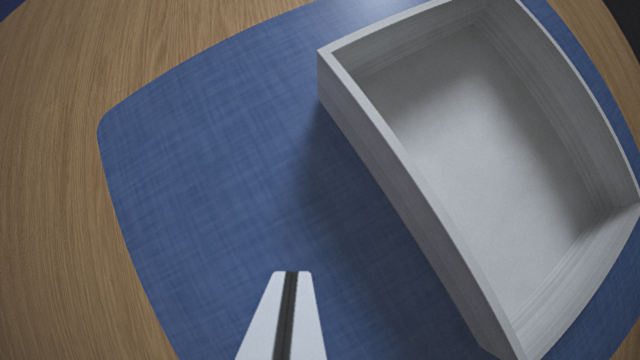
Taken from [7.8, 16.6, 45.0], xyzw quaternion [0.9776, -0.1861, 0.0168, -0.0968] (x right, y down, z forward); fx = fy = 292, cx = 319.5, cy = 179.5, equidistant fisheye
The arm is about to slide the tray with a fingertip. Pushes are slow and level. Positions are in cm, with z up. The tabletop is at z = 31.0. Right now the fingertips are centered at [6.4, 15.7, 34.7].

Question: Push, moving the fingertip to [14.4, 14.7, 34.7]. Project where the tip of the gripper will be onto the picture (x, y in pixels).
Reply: [493, 216]

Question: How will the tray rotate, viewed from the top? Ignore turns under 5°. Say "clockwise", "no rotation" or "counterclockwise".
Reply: counterclockwise
